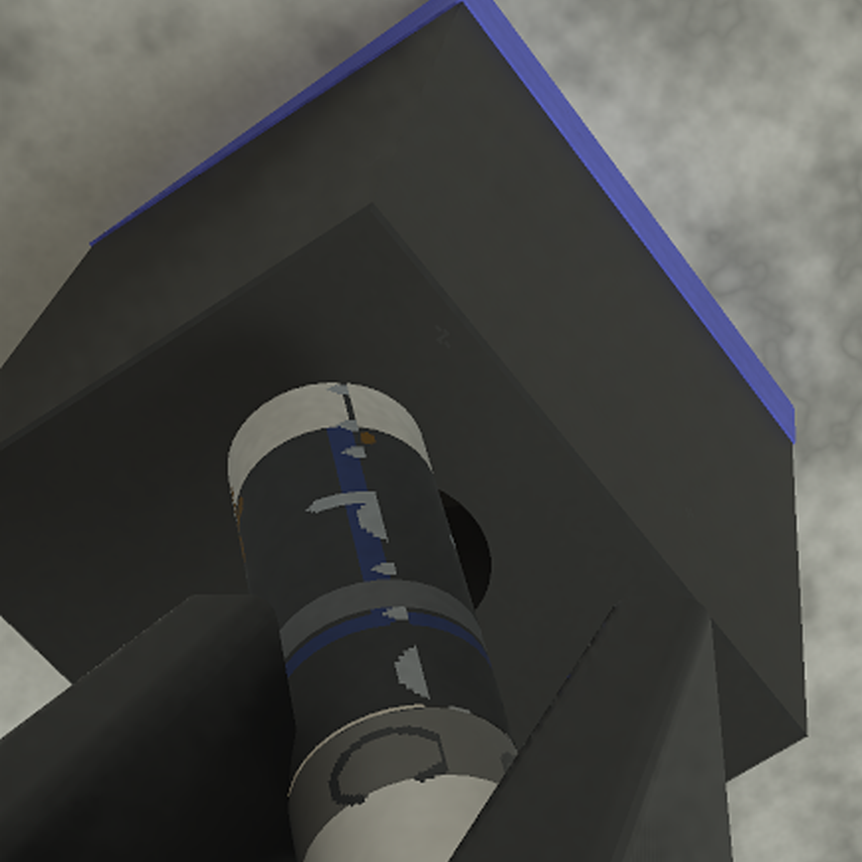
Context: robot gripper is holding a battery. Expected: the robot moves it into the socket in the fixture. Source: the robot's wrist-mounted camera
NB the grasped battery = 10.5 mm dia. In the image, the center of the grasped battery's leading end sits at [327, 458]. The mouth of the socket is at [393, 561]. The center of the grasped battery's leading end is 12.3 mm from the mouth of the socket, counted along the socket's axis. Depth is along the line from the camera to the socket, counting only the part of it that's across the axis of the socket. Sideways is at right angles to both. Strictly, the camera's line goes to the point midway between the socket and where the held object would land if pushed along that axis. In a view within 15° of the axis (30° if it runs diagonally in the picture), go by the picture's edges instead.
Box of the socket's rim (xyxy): [294, 477, 491, 643]
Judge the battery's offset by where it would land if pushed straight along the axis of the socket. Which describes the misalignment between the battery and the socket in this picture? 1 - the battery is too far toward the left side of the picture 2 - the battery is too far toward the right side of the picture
1
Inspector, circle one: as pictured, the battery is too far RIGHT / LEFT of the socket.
Left
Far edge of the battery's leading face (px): [302, 530]
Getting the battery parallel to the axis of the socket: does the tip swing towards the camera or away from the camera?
Away
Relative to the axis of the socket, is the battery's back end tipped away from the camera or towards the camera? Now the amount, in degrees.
Away, 3°
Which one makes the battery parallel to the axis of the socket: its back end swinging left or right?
Left
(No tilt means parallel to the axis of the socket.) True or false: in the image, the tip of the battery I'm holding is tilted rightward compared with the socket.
False
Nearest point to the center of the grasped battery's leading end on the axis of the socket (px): [363, 665]
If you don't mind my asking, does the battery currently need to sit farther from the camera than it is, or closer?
farther
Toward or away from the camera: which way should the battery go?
Away from the camera
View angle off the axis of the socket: 31°
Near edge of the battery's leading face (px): [352, 383]
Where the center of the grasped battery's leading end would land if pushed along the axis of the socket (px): [361, 367]
